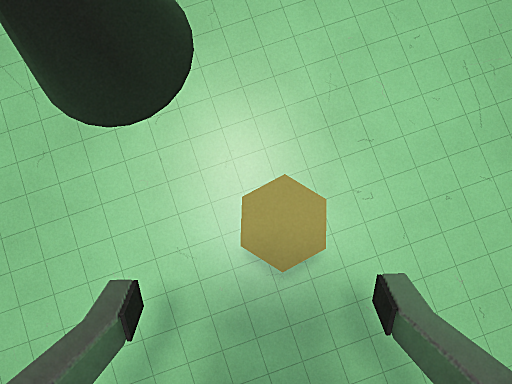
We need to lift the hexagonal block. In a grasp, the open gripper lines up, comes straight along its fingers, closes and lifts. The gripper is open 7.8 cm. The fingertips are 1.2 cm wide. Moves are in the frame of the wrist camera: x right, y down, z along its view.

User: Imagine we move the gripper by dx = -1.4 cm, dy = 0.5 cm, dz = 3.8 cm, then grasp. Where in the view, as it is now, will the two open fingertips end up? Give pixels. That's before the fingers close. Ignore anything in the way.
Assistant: [136, 280] and [312, 276]

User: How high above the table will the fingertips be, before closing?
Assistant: 1.1 cm

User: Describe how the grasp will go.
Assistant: A finger catches its edge, and pushes it aside.

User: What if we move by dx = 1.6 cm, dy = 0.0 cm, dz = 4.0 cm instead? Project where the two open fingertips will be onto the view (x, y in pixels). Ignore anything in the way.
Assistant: [206, 267] and [380, 263]

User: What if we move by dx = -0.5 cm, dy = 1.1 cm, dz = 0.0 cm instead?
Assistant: [127, 325] and [360, 320]
